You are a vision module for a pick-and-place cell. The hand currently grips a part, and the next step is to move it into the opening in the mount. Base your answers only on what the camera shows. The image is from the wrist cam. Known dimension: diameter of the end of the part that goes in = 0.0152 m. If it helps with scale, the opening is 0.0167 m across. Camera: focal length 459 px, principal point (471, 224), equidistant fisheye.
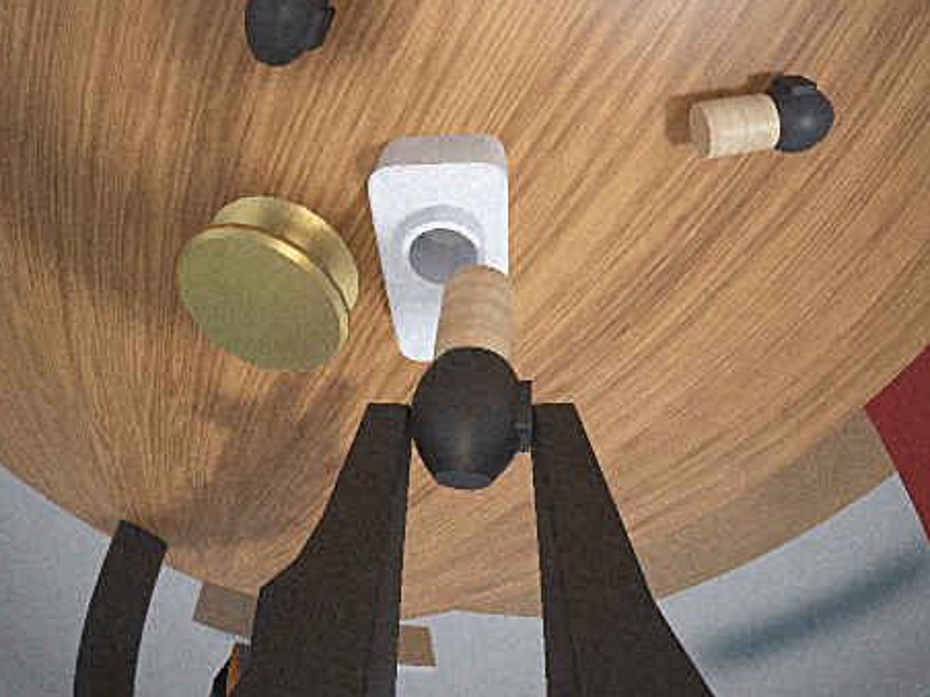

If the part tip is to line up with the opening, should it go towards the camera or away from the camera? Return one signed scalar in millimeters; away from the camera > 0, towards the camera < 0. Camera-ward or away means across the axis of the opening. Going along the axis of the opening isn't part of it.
1
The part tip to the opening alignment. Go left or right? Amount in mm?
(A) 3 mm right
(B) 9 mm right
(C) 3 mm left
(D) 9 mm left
D
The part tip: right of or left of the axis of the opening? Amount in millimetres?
right, 9 mm
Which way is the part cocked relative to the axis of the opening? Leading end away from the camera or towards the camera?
towards
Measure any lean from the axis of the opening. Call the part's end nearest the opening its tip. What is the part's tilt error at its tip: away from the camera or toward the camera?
The tip is off by 6° toward the camera.
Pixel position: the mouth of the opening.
(443, 257)
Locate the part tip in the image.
(479, 289)
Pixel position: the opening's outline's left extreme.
(408, 254)
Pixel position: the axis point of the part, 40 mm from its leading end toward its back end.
(464, 463)
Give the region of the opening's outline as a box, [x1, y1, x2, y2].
[408, 228, 477, 284]
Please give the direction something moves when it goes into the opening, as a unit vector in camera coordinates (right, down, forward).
[0.03, -0.53, 0.85]
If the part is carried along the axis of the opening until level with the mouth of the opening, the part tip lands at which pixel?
(479, 257)
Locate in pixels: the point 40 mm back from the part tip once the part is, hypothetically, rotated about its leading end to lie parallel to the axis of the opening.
(475, 452)
